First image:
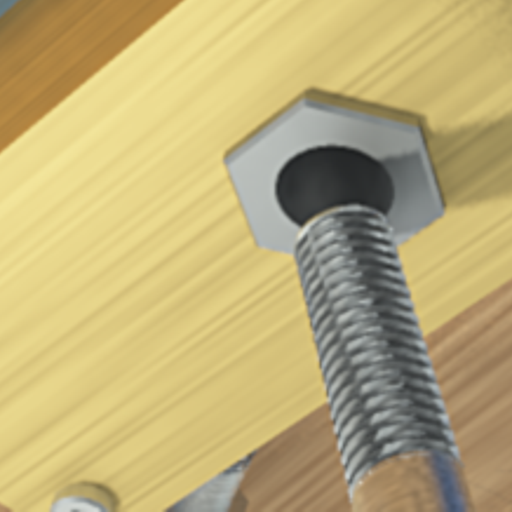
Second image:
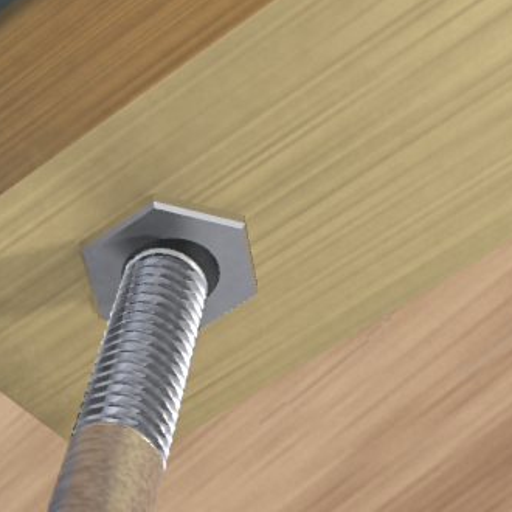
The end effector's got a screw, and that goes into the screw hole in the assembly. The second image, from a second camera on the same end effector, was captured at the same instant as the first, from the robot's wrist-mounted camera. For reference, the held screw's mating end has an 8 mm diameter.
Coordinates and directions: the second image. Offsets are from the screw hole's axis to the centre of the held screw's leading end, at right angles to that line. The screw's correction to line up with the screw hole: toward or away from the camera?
Away

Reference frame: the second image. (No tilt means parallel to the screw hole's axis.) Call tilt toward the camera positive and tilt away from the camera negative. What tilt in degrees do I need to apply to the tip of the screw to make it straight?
+8°

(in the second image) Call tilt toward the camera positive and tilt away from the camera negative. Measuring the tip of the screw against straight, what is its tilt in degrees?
-8°

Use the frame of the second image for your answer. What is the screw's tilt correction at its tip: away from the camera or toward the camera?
The tip needs 8° toward the camera.

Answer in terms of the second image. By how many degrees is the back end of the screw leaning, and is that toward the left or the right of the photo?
14°, toward the left.

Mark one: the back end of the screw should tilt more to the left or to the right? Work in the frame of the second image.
right

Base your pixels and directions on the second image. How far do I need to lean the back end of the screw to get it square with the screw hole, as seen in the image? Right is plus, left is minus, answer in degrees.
14°
